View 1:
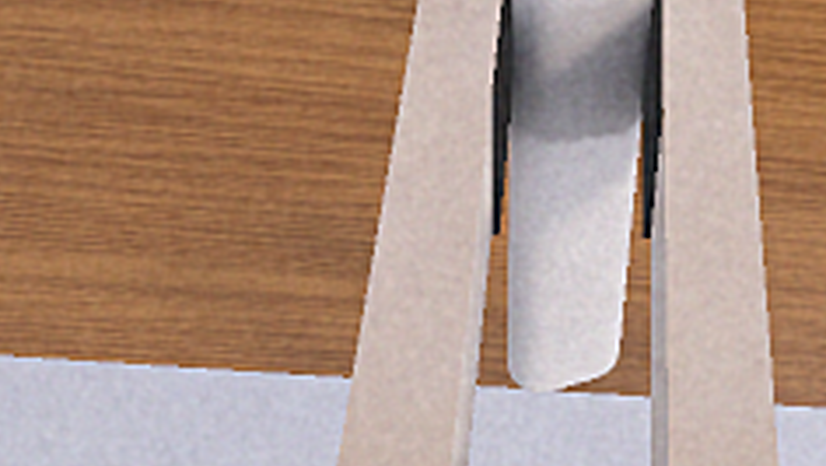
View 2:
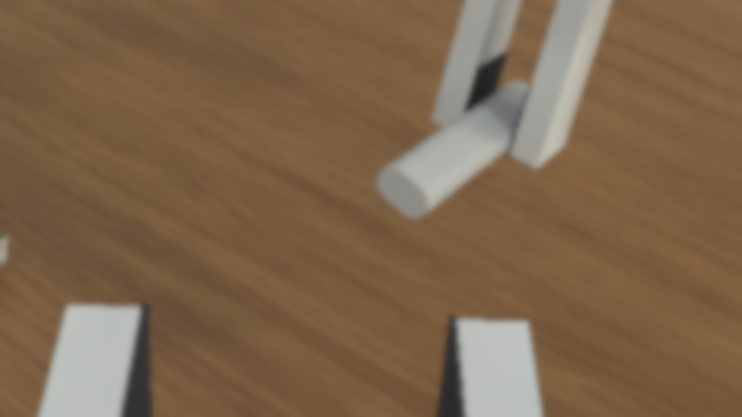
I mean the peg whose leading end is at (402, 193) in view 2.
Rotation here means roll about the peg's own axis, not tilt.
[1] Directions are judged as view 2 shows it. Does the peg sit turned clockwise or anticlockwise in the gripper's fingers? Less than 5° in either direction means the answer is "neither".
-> Clockwise
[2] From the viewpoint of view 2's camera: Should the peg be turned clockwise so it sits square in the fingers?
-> No
